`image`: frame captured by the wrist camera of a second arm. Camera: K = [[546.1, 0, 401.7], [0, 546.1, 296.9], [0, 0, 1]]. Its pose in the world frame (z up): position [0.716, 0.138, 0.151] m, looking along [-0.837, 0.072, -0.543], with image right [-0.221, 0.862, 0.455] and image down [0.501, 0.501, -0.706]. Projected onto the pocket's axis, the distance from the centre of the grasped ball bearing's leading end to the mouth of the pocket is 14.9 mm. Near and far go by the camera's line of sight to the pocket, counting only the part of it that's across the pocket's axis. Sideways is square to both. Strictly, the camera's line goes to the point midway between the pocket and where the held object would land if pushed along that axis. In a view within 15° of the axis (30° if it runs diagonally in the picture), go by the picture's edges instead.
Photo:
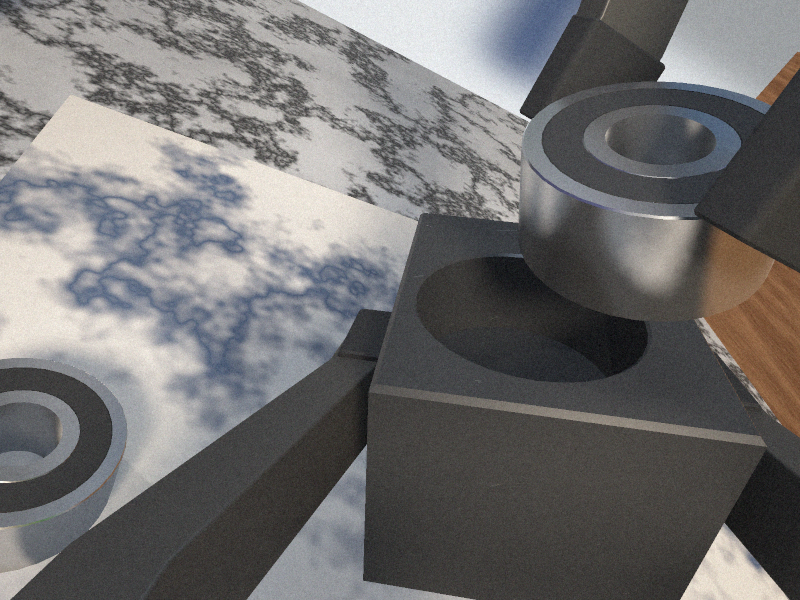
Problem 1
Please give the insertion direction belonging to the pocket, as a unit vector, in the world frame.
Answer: [0.00, 0.42, -0.91]
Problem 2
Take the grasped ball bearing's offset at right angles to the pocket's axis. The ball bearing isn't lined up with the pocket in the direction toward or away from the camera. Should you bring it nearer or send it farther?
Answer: Nearer
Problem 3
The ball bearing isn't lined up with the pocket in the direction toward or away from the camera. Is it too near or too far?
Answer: Too far
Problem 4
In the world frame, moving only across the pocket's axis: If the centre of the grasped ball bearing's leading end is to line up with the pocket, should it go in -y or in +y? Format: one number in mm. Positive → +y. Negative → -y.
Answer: -16.2
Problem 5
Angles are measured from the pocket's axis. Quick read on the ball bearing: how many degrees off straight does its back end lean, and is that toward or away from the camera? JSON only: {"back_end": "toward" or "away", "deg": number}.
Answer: {"back_end": "toward", "deg": 15}
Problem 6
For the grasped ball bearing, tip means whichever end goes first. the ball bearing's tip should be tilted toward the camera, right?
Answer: yes
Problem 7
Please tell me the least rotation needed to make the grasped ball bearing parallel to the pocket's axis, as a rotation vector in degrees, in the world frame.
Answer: [-7, -13, -6]
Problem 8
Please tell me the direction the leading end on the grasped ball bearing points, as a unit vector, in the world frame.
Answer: [-0.24, 0.51, -0.83]
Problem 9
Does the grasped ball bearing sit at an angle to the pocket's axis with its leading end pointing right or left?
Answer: Right
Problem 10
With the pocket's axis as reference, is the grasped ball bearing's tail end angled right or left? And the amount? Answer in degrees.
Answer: 4 degrees left
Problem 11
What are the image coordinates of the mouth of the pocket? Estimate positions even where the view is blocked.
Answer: [529, 306]
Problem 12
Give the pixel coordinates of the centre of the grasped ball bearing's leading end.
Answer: [636, 236]
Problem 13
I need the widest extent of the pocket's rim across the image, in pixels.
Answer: 235
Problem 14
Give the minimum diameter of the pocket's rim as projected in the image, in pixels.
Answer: 119
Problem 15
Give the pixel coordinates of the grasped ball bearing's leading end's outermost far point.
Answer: [645, 174]
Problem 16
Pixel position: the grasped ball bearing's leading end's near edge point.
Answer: [625, 318]
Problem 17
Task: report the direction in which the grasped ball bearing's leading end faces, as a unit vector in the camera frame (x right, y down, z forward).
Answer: [0.12, 0.71, 0.69]
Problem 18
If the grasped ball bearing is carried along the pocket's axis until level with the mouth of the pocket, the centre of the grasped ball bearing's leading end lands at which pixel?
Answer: [616, 301]
